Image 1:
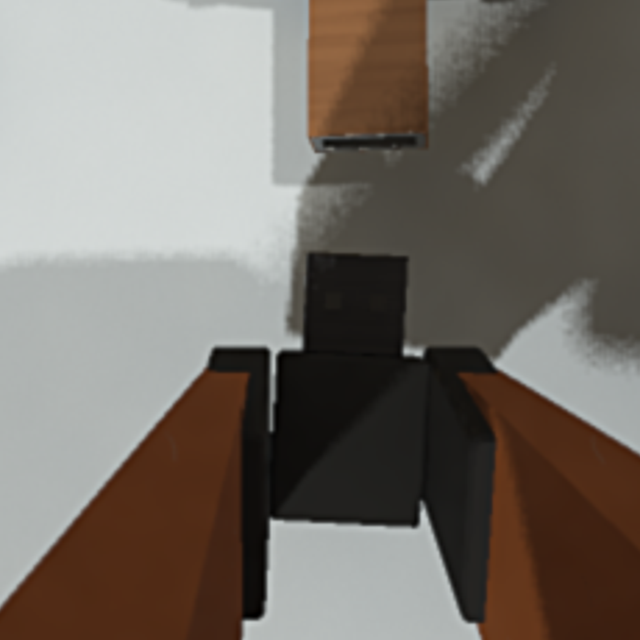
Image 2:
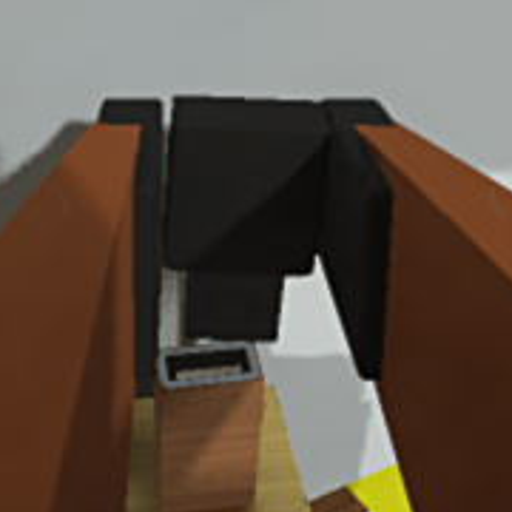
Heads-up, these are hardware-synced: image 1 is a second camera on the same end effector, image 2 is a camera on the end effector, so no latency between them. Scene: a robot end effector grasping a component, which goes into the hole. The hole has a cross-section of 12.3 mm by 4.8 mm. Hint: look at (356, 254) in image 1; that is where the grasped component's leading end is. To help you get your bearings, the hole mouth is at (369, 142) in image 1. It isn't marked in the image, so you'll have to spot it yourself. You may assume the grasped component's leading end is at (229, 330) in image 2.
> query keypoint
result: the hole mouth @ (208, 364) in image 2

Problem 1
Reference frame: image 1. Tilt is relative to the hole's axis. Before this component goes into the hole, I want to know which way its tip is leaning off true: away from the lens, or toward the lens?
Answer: Toward the lens
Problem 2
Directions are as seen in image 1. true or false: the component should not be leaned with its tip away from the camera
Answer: false
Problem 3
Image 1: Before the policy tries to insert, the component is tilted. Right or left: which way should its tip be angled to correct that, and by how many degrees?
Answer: Left, 3.0 degrees
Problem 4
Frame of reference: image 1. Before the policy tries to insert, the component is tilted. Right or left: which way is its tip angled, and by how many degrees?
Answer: Right, 3.0 degrees
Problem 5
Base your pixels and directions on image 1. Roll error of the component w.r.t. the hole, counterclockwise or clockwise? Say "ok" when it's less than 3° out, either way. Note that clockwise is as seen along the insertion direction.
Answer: Clockwise
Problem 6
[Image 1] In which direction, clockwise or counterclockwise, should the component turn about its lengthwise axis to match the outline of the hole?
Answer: Counterclockwise
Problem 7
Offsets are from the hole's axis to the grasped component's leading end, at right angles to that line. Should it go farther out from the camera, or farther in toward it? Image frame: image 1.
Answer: Farther out from the camera, 8.4 mm.
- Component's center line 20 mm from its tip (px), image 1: (348, 419)
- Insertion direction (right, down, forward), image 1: [0.01, -1.00, 0.08]
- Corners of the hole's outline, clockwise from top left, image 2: (164, 355), (246, 347), (252, 372), (168, 381)
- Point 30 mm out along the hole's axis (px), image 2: (213, 206)
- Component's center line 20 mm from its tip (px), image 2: (241, 200)
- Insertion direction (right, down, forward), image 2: [0.01, 0.84, 0.55]
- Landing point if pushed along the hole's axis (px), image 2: (225, 411)
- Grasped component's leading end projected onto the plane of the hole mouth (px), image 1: (356, 123)
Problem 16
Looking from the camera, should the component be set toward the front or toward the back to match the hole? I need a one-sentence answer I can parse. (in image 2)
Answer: It should be set toward the back.
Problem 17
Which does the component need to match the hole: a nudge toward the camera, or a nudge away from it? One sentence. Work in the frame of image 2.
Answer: It needs a nudge away from the camera.
